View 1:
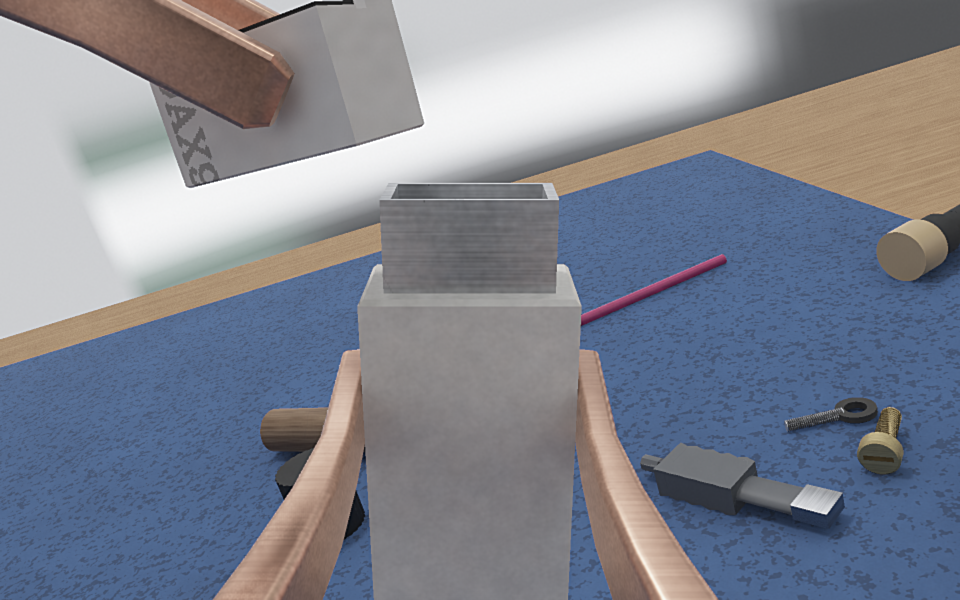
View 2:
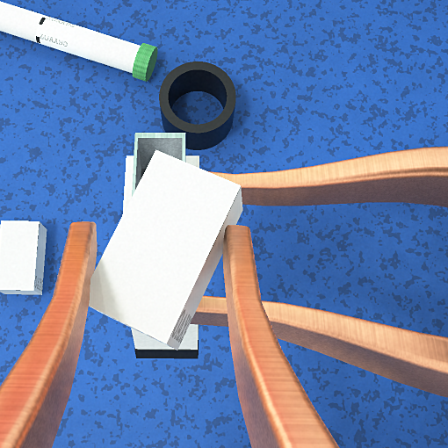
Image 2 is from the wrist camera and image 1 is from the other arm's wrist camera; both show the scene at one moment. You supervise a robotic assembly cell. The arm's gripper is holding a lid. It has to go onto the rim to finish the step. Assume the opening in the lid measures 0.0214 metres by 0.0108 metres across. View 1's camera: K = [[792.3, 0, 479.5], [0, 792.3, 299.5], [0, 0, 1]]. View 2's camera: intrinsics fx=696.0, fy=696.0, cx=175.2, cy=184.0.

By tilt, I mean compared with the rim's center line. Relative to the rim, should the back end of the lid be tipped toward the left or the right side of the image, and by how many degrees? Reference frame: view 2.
Toward the right side, 6.4 degrees
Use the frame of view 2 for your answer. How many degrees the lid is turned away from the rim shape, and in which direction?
25.9° clockwise
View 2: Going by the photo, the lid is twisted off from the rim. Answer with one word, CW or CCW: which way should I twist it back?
CCW
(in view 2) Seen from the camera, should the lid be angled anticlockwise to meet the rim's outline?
Yes
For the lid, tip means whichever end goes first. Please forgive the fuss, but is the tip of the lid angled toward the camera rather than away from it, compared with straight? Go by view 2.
No
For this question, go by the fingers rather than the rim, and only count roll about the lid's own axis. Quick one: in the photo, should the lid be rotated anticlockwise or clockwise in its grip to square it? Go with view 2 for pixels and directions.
It should be rotated anticlockwise in its grip.
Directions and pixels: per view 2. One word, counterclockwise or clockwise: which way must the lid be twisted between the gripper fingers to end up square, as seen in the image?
counterclockwise
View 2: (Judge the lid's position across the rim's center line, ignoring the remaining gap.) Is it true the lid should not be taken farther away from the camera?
No
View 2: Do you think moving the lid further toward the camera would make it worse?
Yes
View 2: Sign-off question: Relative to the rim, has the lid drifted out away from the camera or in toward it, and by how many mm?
In toward the camera, 18.3 mm
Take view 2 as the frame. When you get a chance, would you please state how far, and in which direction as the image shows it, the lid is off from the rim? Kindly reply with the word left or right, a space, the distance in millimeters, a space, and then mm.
right 1.4 mm
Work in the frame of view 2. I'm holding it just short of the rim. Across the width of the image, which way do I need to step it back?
To the left.
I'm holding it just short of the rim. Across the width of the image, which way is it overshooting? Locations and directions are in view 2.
To the right.
